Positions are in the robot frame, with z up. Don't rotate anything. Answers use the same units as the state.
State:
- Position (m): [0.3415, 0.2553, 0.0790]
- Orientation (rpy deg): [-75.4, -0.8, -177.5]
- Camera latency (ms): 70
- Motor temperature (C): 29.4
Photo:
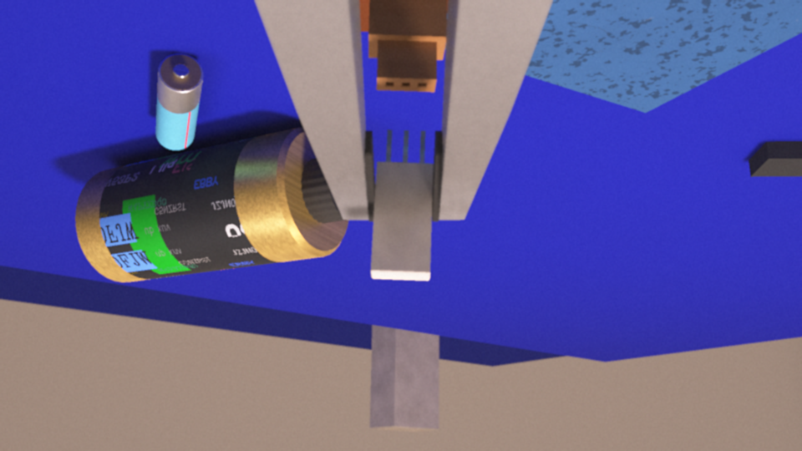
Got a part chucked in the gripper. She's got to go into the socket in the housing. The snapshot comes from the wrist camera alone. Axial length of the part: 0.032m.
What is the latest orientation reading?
[-75.4, -0.8, -177.5]

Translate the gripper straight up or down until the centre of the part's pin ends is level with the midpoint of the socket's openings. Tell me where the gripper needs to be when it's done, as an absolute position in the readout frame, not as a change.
[0.3415, 0.2553, 0.0681]

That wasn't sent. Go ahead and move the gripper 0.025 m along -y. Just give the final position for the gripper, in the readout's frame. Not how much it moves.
[0.3415, 0.2303, 0.0790]
